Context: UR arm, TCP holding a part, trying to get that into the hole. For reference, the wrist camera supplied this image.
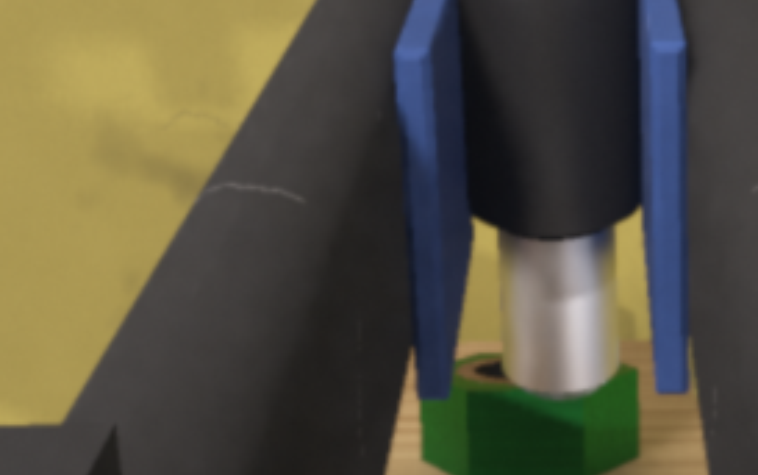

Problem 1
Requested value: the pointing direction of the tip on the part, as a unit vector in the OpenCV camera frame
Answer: [0.03, 0.96, 0.27]

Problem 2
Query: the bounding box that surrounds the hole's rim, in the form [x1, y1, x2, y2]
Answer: [472, 358, 584, 380]

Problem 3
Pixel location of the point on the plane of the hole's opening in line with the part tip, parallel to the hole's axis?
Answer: (561, 392)

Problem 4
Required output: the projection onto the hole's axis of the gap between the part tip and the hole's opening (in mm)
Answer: 1.0

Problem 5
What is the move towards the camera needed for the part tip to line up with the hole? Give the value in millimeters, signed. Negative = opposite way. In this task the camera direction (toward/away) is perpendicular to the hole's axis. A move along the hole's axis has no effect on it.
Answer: -8.8

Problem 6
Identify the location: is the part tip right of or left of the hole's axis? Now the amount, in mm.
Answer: 2.4 mm right

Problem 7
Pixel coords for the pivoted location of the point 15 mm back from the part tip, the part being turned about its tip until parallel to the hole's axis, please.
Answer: (558, 172)

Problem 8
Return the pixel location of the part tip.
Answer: (561, 379)

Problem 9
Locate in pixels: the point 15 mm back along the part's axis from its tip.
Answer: (554, 187)

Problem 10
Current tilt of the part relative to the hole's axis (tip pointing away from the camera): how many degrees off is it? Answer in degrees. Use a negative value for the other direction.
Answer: +17.3

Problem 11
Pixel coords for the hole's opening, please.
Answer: (528, 369)

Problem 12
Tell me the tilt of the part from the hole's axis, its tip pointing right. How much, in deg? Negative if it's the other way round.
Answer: +1.3

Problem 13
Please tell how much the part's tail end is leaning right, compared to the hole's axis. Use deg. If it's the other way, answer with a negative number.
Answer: -1.3
